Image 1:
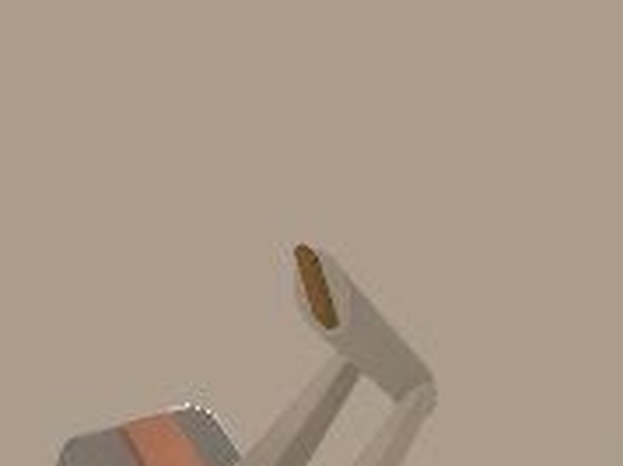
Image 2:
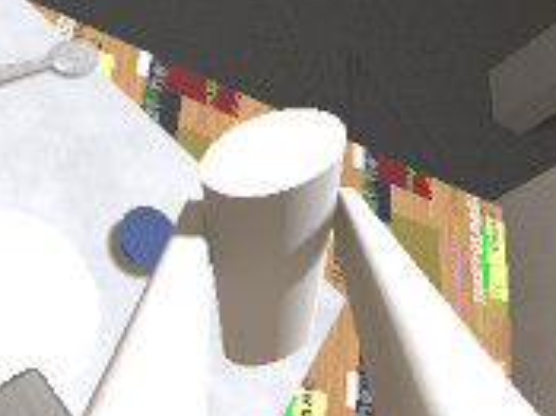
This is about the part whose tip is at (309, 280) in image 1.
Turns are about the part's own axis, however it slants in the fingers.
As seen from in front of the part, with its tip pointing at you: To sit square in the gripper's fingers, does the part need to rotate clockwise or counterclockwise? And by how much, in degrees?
19.1° counterclockwise
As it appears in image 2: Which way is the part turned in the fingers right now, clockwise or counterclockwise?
Counterclockwise
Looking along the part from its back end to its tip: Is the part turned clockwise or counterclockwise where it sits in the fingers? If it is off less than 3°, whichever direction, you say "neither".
Counterclockwise
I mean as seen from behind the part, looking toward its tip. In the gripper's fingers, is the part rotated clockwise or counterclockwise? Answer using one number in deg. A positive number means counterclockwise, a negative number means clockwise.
19.1
